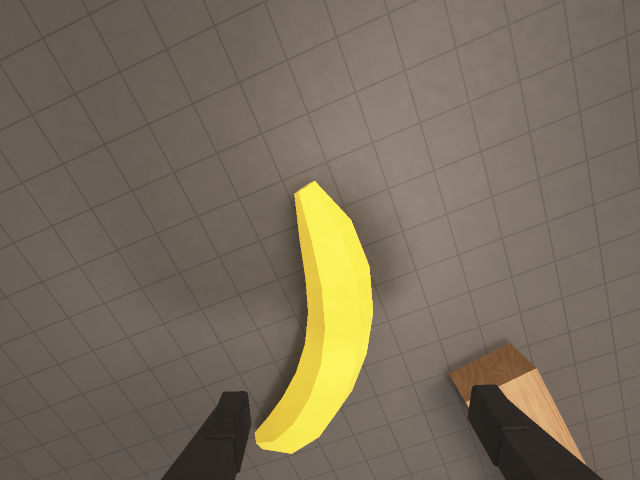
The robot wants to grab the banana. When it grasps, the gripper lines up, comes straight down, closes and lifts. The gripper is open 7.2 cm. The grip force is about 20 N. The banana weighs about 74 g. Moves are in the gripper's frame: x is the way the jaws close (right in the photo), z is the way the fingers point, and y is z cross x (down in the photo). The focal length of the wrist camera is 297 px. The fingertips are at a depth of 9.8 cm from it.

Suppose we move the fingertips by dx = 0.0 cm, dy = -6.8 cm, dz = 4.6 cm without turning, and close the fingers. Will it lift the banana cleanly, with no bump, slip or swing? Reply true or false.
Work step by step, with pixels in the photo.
Open fingertips: (259, 183) and (434, 179)
Their height above the table: 1.8 cm
Way in: clear.
Between the pads: nothing. They close 0.6 cm short of it.
Answer: false
